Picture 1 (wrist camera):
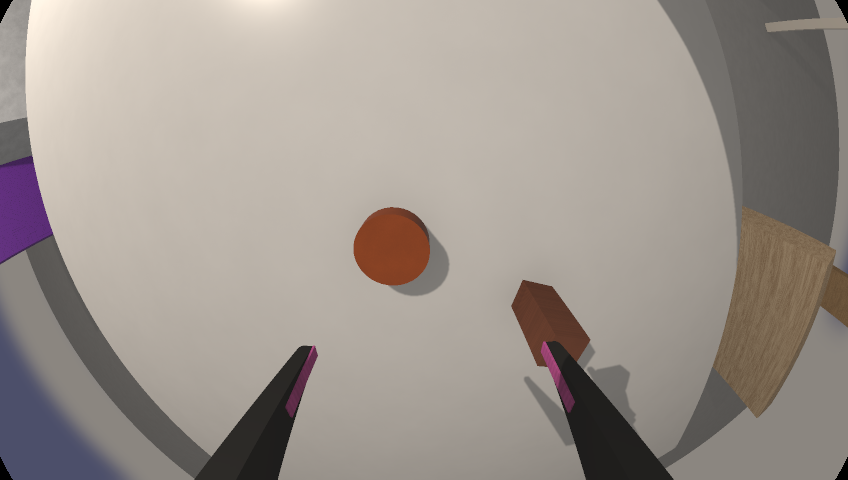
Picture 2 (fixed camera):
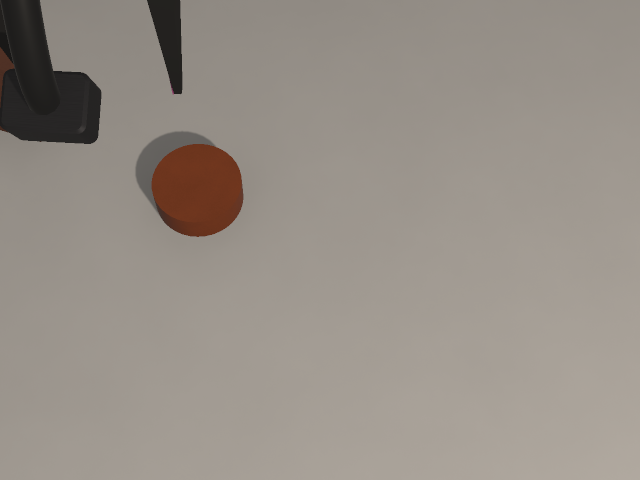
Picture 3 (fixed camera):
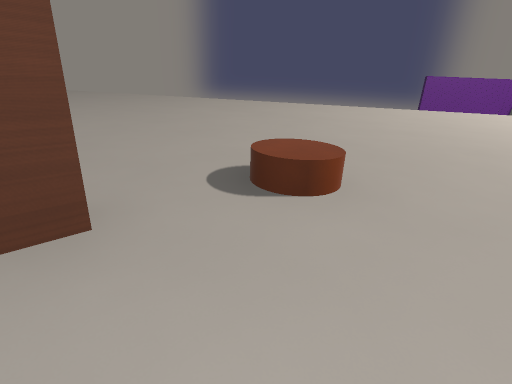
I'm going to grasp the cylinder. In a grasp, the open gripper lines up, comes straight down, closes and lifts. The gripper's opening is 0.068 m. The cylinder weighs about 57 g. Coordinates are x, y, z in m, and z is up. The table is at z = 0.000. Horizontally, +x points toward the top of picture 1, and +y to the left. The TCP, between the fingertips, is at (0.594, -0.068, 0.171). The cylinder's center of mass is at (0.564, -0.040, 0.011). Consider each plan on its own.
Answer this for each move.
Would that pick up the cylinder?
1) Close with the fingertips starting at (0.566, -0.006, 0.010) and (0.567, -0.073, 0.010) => Yes.
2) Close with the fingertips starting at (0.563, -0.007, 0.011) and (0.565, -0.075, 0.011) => Yes.
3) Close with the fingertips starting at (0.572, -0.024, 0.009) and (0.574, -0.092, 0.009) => No.
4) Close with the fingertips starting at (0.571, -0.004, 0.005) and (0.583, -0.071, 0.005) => Yes.
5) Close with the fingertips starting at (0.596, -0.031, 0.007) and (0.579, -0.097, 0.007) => No.
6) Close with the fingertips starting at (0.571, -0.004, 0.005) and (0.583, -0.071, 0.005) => Yes.
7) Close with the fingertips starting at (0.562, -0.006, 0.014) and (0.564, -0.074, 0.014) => Yes.
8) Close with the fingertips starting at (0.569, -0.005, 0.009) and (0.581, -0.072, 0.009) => Yes.
